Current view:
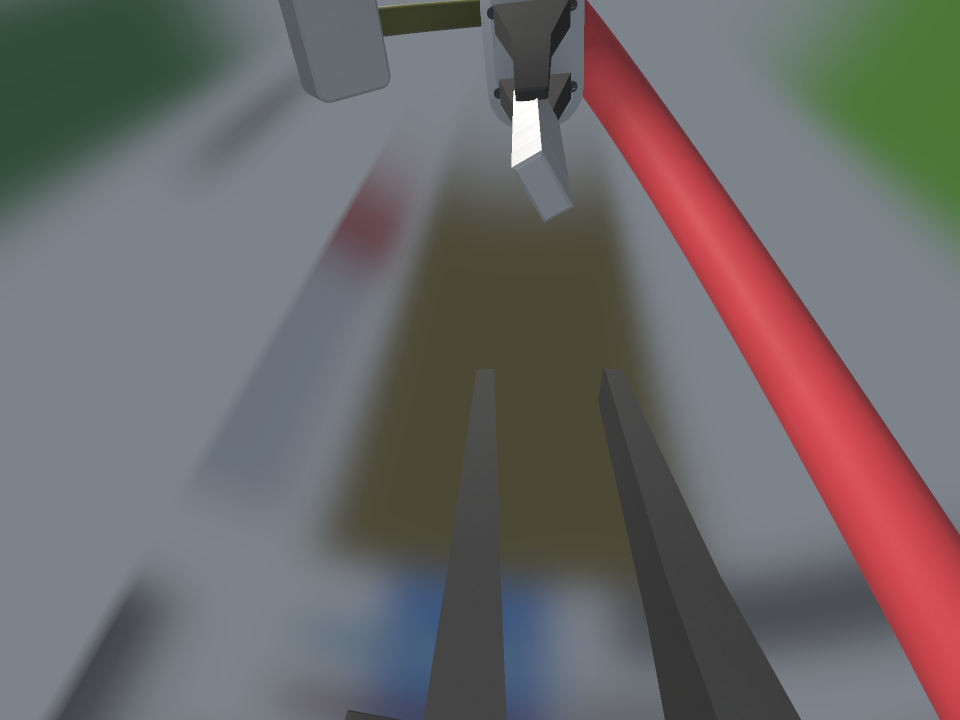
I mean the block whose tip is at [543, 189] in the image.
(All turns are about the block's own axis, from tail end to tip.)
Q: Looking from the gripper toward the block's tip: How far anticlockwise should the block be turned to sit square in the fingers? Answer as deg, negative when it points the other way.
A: 26
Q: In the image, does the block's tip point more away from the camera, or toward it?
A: toward
